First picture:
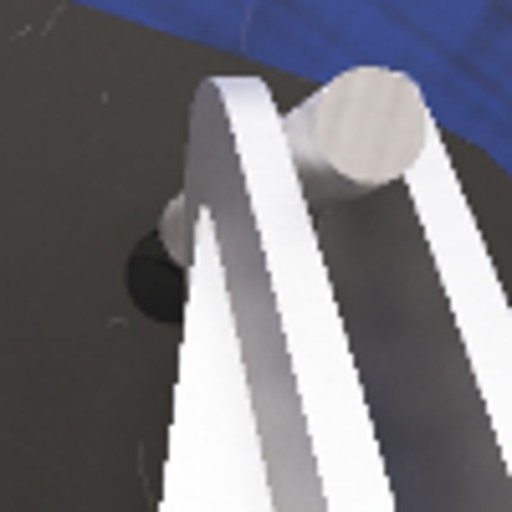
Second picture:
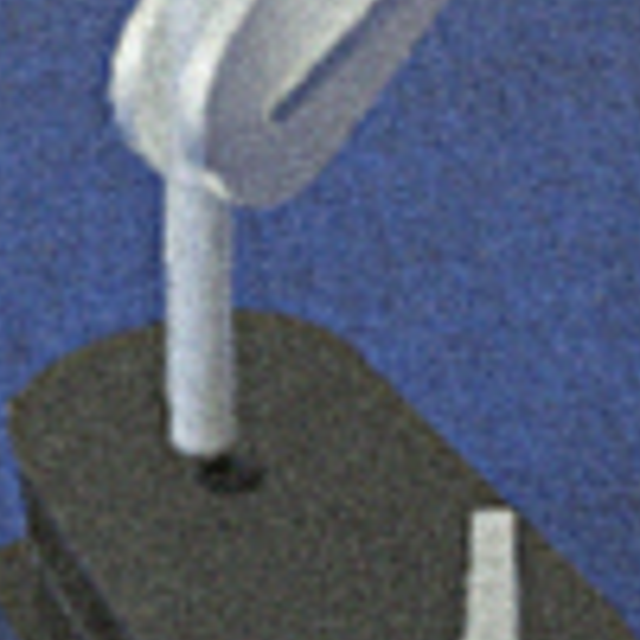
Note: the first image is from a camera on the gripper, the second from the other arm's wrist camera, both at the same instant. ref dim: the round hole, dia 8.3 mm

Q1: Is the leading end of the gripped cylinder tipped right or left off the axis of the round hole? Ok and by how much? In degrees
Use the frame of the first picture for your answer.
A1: 0.2° left

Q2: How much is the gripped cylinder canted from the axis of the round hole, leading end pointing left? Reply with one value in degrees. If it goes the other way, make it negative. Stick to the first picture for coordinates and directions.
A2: +0.2

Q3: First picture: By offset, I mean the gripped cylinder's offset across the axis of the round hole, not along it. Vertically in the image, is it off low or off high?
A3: High

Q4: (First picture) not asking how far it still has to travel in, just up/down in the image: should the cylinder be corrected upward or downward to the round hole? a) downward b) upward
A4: a

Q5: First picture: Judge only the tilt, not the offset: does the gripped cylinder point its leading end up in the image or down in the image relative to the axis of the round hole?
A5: up

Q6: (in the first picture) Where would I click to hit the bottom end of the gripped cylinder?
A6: [200, 229]

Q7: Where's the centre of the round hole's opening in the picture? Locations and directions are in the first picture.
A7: [173, 276]

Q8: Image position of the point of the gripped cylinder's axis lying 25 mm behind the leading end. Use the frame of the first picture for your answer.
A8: [259, 194]

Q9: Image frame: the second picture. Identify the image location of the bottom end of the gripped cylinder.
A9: [202, 435]

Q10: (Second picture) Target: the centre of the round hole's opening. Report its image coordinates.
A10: [233, 474]

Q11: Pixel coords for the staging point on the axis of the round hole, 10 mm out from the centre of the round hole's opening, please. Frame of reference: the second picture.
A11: [227, 402]

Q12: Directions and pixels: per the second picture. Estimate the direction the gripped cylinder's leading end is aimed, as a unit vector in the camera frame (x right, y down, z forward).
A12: [-0.10, 0.78, 0.62]

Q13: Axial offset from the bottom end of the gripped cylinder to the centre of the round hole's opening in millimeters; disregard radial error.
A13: 6.4 mm

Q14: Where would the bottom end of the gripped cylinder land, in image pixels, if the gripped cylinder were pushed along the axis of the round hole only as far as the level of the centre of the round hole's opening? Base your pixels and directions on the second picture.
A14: [206, 481]

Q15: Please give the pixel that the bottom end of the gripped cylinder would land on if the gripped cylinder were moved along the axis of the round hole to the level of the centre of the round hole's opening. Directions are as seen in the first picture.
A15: [188, 243]

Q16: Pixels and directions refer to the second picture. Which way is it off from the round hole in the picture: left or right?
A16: Left

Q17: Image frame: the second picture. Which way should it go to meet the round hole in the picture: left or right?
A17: Right
